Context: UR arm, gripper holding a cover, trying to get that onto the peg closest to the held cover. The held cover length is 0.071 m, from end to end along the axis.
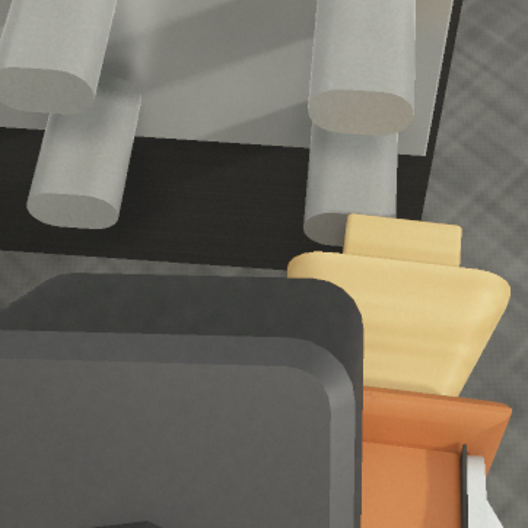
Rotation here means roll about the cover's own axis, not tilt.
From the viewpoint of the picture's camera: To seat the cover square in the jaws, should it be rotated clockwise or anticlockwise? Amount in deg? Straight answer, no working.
Anticlockwise, 4°
